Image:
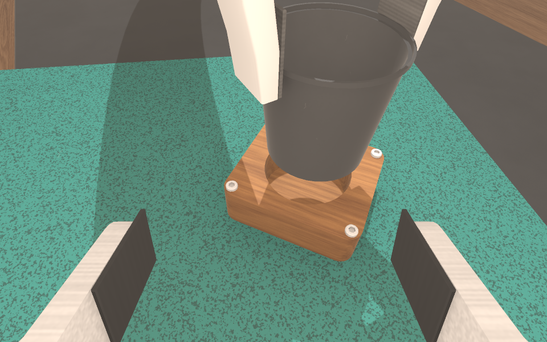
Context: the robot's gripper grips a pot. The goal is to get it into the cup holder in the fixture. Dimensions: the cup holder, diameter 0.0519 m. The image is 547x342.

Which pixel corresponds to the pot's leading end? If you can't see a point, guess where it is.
(314, 144)
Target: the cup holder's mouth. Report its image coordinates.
(307, 168)
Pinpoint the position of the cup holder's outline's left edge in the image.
(265, 161)
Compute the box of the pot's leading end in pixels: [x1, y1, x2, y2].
[267, 114, 362, 181]
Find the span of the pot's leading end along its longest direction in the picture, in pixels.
96 px
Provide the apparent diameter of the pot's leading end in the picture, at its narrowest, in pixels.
66 px
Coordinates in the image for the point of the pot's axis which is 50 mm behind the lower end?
(330, 54)
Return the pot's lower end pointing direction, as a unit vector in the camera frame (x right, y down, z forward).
[-0.03, 0.65, 0.76]
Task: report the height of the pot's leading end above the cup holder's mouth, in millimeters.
29.3 mm
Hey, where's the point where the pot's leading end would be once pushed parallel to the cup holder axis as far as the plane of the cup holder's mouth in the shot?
(308, 180)
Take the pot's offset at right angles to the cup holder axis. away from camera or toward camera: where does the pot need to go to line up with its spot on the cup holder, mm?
away from camera, 9.2 mm
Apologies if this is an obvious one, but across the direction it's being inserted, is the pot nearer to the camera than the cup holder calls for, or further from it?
nearer
